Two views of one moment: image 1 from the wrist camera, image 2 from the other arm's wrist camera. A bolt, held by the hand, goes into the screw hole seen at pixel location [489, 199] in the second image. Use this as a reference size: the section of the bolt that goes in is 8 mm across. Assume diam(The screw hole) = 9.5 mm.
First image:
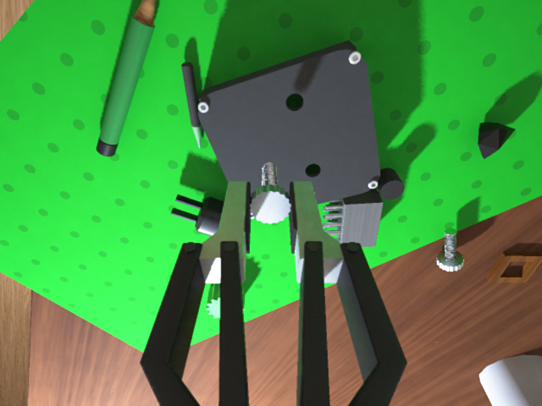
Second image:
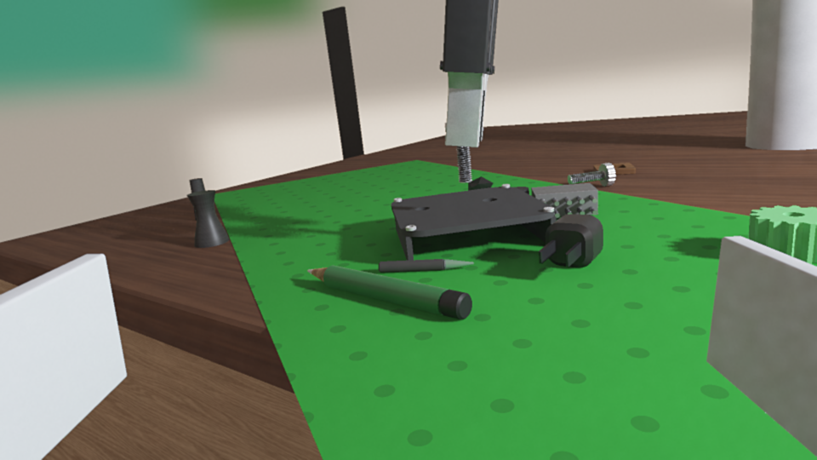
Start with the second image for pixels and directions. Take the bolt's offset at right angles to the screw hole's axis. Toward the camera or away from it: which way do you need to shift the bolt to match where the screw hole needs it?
Away
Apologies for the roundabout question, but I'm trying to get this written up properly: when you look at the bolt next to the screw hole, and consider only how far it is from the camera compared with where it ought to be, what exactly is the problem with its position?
It's too close to the camera
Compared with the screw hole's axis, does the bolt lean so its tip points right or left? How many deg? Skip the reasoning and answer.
0°
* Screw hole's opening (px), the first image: (313, 170)
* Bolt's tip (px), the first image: (269, 168)
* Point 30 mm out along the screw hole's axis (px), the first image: (319, 199)
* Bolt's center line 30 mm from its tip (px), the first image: (270, 201)
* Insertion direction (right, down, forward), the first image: [0.00, -0.60, 0.80]
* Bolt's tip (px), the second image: (465, 181)
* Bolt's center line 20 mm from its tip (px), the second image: (463, 147)
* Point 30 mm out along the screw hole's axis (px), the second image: (486, 153)
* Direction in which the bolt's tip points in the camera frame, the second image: [0.10, 0.96, 0.26]
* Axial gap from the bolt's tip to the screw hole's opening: 17.9 mm
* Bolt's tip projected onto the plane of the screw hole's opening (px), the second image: (467, 210)
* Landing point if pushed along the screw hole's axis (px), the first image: (268, 153)
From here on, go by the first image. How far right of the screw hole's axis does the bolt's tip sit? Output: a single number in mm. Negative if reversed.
-24.7
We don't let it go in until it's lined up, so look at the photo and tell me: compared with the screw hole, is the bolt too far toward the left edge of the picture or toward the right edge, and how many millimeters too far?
Toward the left edge, 24.7 mm
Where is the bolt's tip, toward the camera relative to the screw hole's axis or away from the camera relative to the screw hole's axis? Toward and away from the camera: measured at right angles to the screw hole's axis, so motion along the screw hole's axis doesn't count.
Toward
